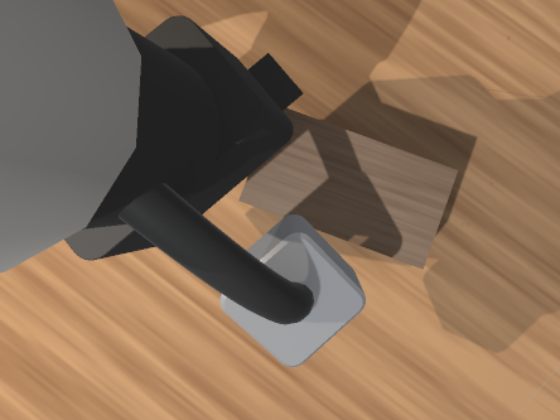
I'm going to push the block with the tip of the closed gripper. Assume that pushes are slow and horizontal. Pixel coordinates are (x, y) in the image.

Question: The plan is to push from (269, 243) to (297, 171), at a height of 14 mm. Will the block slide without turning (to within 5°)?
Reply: No.
